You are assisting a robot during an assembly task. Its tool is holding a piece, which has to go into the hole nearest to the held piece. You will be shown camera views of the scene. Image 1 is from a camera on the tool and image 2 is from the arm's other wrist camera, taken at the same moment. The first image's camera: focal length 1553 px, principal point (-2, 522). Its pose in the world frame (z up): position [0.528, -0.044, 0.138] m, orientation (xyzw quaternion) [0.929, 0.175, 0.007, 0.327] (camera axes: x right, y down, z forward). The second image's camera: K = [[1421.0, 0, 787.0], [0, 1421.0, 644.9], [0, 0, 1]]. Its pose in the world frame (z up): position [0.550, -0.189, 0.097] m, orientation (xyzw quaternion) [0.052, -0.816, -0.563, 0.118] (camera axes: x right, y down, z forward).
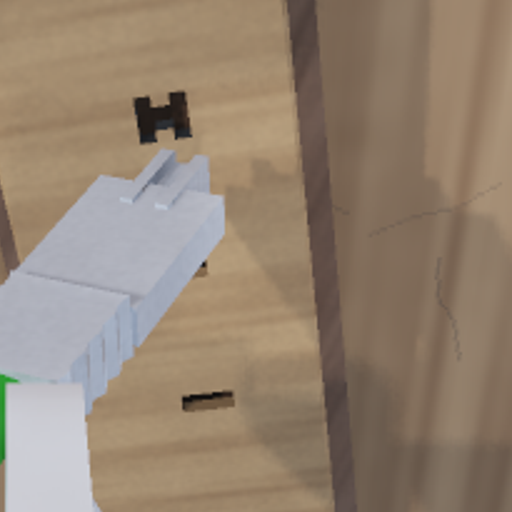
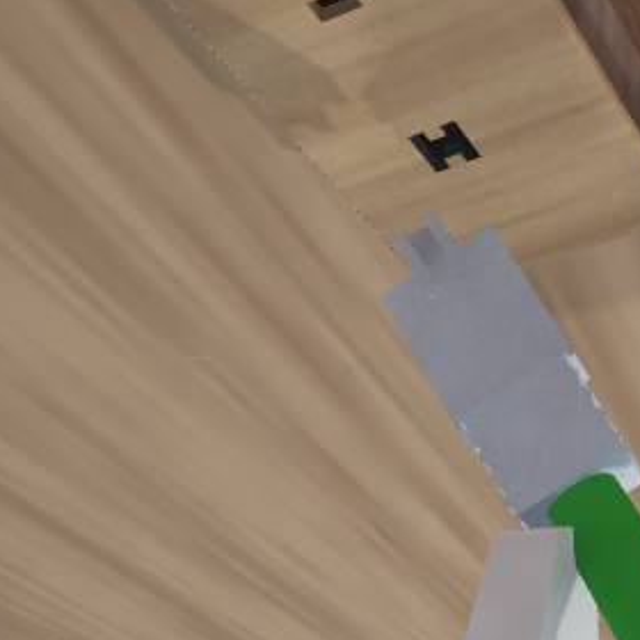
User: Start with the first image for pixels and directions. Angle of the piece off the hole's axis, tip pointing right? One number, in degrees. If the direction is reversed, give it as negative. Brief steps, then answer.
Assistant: Tip at (186, 174)
20 mm back along its center line: (69, 316)
If it were straight, that would be at (189, 329)
The difference has a component of 119.8 px left
At about 14.57 px/mm, that's 119.8 / 14.57 = 8.2 mm
Its tail end leans asin(8.2 / 20) = 24° that way, so its tip points right
Answer: +24

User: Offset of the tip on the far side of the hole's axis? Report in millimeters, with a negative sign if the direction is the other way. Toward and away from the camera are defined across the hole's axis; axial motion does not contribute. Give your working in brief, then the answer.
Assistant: The first image: tip at (186, 174), hole at (162, 117)
The second image: tip at (422, 237), hole at (445, 147)
Let g be the gap along the axis, d the offset away from the first image's camera, and s the offset to the right in the first image
s ≈ 1.9 mm
In the first image it looks 4.2 mm out along the axis: 0.49 g + 0.87 d - 0.01 s = 4.2
In the second image it looks 6.9 mm out along the axis: 0.7 g - 0.65 d + 0.29 s = 6.9
Solving: g = 8.9 mm, d = -0.2 mm
Answer: -0.2

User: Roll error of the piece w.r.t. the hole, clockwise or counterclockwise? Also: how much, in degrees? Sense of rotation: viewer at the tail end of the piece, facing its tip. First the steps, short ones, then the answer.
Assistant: Across its tip, its midline runs from (163, 170) to (210, 178)
Matched to the hole, that would run from (163, 172) to (210, 175)
So it's rolled about 5° clockwise
Answer: Clockwise, 5°

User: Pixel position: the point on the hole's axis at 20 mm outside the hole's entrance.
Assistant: (161, 256)

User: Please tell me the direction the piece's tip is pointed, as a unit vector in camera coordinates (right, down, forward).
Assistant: [0.48, -0.63, 0.61]

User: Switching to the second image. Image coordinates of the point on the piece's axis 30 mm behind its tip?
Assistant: (584, 502)

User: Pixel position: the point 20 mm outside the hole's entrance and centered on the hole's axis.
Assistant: (444, 343)

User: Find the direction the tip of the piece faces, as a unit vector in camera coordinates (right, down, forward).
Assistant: [-0.49, -0.74, 0.45]

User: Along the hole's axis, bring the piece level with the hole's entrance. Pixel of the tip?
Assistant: (424, 153)

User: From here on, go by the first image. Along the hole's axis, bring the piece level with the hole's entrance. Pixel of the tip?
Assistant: (186, 115)
